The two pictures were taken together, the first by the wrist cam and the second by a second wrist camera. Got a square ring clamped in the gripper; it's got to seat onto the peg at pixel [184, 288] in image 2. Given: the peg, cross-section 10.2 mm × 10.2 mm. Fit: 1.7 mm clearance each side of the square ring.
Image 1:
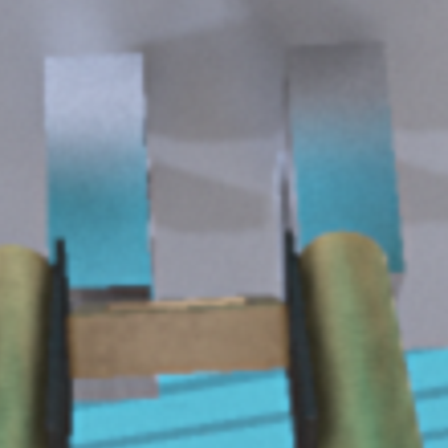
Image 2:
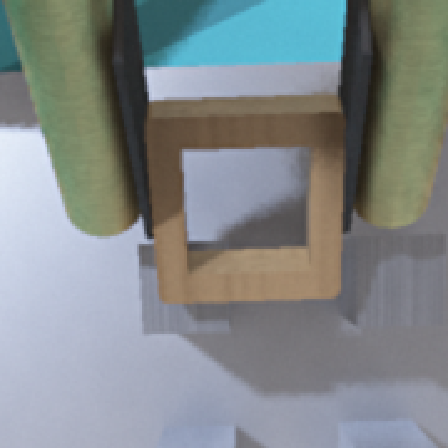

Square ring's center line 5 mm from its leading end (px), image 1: x=178, y=355
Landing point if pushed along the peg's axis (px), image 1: x=174, y=262
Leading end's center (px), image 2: x=246, y=191
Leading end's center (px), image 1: x=176, y=303
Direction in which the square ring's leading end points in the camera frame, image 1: [-0.05, -1.00, -0.05]
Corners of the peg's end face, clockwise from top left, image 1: x=48, y=288, x=150, y=284, x=153, y=321, x=56, y=325
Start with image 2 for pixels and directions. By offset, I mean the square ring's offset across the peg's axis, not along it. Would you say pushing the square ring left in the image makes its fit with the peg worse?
No
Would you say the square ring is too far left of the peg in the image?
No
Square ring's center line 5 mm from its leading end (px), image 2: x=247, y=209
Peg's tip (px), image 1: x=102, y=305
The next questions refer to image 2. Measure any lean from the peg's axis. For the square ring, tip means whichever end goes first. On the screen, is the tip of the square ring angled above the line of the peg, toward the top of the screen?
Yes
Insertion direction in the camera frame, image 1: [-0.03, -0.93, 0.36]
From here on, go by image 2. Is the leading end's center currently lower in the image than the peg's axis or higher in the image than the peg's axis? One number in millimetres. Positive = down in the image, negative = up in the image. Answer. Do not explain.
-10.5
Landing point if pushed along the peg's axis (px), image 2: x=246, y=192
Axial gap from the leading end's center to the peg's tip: 4.3 mm
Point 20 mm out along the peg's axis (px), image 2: x=174, y=296
